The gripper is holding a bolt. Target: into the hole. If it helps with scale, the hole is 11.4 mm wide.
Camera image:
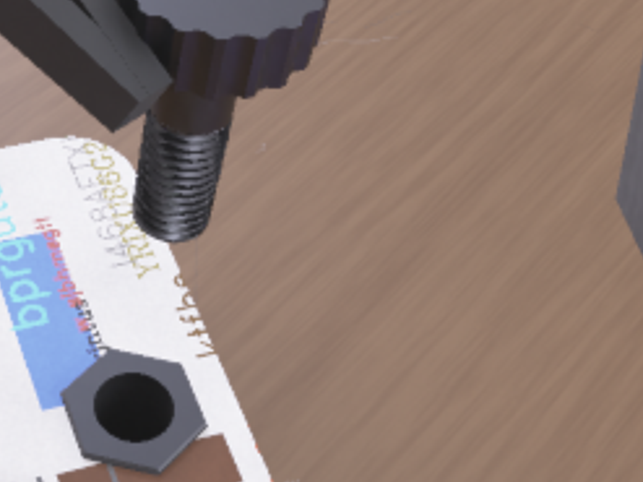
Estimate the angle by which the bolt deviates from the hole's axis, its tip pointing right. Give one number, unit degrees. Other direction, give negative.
-2
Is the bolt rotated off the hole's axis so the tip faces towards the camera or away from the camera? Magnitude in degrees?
away, 1°
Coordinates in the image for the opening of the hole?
x=133, y=406
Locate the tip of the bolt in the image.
x=170, y=213
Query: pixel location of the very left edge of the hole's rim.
x=93, y=401
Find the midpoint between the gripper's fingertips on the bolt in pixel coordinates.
x=238, y=48
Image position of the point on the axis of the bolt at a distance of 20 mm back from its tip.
x=191, y=101
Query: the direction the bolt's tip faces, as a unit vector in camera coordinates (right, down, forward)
[-0.07, 0.72, 0.69]
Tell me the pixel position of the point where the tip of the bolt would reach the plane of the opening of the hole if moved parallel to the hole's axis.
x=145, y=406
